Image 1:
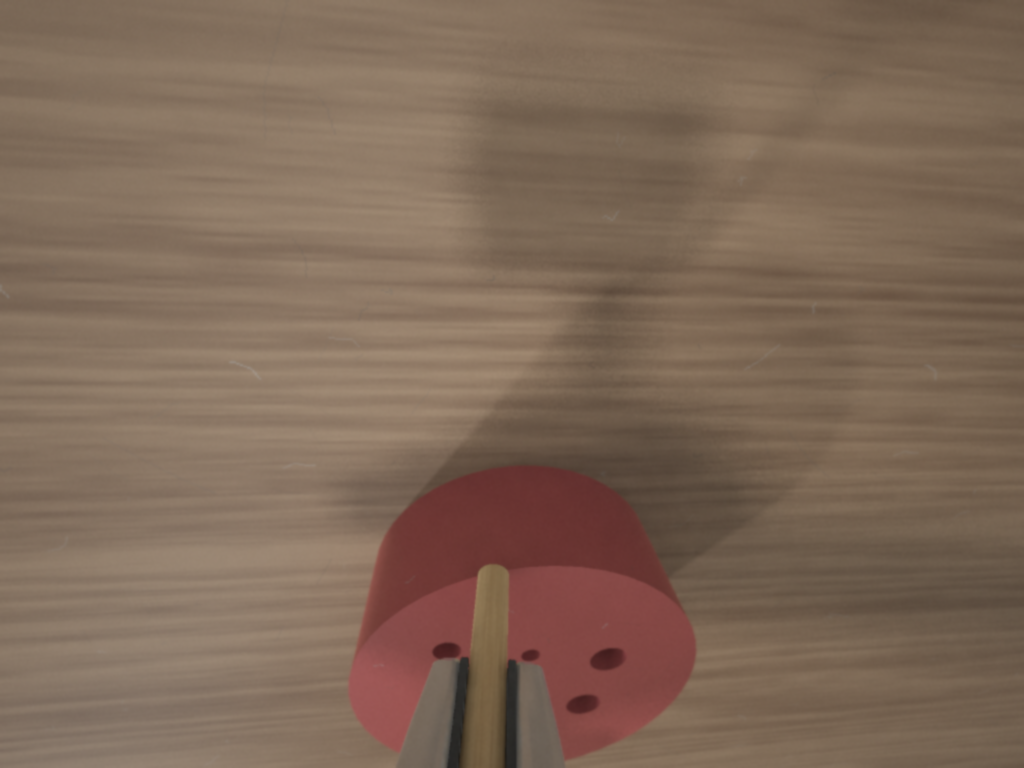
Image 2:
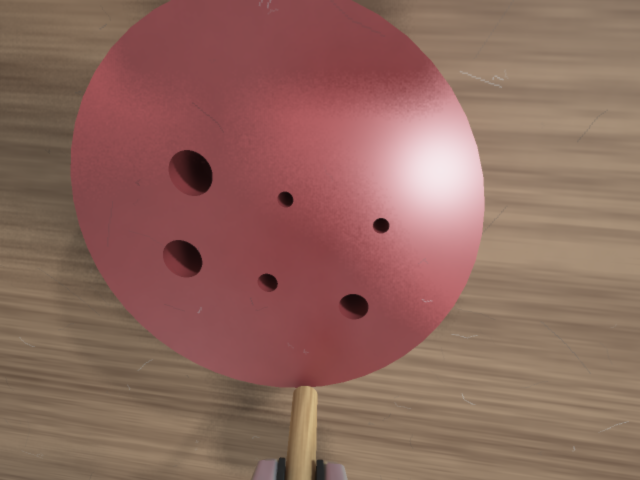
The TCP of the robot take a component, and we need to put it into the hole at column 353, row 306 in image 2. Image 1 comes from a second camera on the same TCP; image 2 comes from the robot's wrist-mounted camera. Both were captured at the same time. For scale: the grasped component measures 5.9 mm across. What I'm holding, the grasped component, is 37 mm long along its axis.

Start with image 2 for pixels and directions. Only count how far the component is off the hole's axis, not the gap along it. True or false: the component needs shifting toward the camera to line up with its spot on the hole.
True
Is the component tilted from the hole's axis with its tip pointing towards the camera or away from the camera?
Towards
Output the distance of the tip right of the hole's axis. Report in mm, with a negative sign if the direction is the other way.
-8
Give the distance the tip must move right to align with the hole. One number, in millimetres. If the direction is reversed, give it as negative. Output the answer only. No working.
+8
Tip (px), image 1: [493, 575]
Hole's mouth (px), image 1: [446, 651]
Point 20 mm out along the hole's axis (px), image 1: [442, 765]
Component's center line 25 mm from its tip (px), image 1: [484, 725]
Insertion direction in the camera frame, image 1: [-0.10, -0.46, 0.89]
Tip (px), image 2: [305, 394]
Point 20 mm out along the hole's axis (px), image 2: [350, 375]
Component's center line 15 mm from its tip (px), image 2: [301, 456]
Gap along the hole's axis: 1 mm
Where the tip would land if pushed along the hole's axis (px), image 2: [306, 390]
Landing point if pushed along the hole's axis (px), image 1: [493, 569]
